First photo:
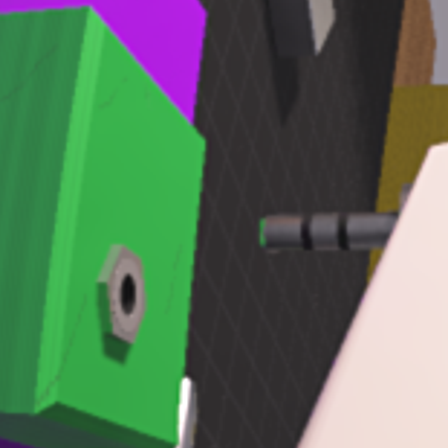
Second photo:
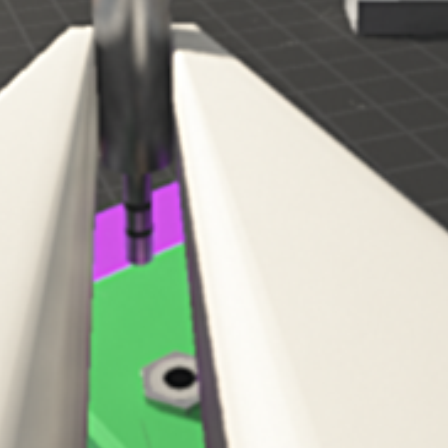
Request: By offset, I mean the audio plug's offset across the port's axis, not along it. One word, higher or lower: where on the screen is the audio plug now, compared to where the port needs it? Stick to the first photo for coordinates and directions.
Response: higher

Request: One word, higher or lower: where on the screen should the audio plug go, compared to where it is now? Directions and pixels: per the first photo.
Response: lower
